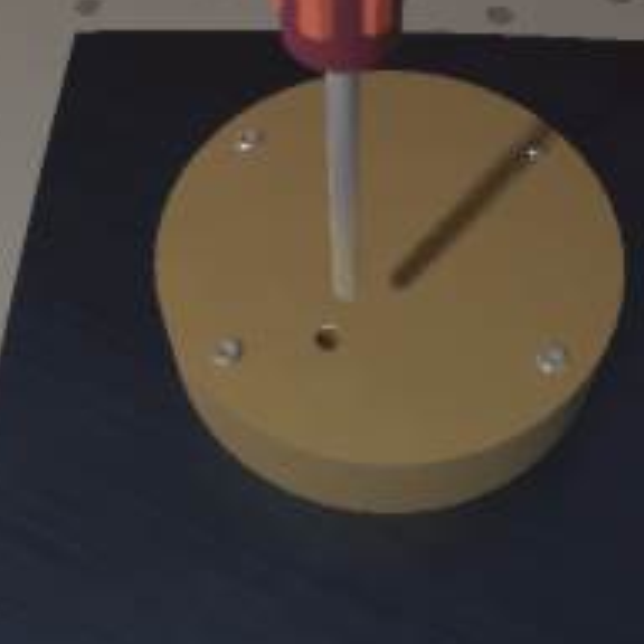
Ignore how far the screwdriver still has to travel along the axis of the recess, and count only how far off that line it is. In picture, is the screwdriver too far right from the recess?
Yes
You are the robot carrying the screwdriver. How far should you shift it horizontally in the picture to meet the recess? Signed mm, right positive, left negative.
-4.0 mm
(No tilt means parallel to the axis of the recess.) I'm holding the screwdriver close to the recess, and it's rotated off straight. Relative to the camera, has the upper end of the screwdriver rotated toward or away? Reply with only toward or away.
toward
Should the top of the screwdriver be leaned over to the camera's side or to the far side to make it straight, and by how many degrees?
To the far side, 4 degrees.
